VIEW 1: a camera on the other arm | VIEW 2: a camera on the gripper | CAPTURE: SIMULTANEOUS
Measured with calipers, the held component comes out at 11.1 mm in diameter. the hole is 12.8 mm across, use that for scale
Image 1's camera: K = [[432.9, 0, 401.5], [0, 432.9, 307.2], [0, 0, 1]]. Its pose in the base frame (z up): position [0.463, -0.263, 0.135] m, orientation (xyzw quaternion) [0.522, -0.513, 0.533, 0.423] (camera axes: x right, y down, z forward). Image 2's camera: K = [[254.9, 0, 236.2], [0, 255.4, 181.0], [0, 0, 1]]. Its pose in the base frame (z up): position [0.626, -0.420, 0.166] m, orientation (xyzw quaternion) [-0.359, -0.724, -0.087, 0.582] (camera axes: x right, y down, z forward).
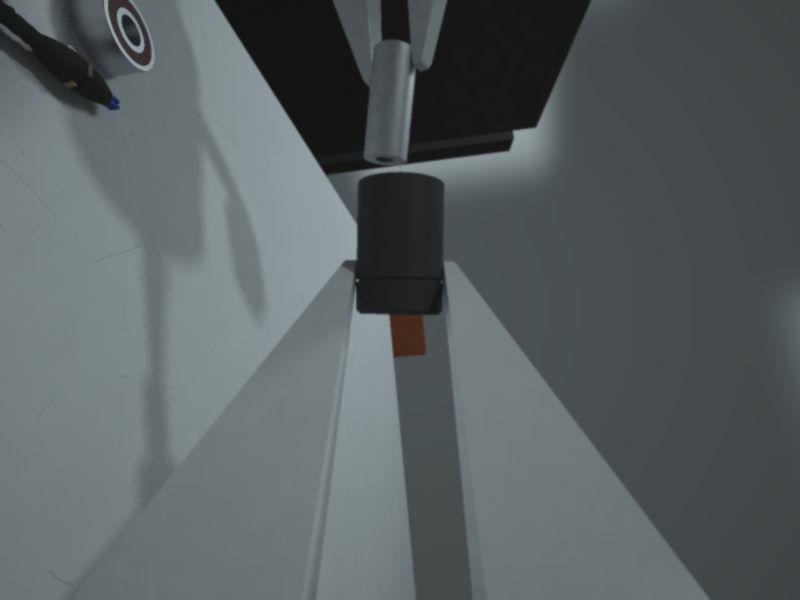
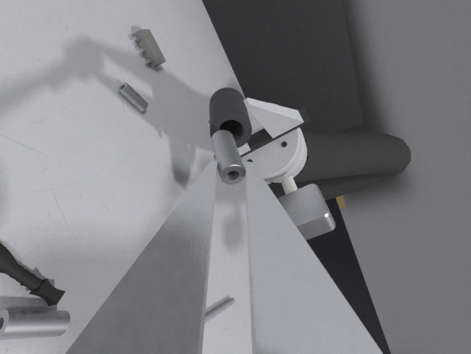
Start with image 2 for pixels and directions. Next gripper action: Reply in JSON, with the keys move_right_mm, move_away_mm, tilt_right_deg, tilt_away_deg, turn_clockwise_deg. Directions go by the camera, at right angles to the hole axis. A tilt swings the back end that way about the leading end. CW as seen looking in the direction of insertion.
{"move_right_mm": 4.9, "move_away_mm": 0.3, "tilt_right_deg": -7, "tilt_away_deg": -2, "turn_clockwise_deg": 0}
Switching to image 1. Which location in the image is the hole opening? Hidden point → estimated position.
(401,185)
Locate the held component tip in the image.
(385,159)
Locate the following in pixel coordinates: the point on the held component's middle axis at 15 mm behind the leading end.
(390,100)
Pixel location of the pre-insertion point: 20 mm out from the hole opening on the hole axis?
(402,107)
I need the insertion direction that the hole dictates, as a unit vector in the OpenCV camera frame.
[-0.02, 1.00, -0.01]
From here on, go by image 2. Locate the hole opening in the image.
(231,131)
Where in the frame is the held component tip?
(222,139)
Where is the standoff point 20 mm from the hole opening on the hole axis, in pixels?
(234,153)
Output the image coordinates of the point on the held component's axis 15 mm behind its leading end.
(227,158)
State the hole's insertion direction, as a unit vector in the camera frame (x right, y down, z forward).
[-0.09, -0.66, 0.75]
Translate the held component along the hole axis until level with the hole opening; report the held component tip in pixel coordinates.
(221,132)
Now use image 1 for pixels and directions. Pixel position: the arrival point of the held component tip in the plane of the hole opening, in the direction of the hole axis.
(384,188)
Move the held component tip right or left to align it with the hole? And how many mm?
4.2 mm right
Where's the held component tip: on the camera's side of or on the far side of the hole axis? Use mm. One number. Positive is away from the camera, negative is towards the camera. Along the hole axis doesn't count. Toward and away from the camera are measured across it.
2.5
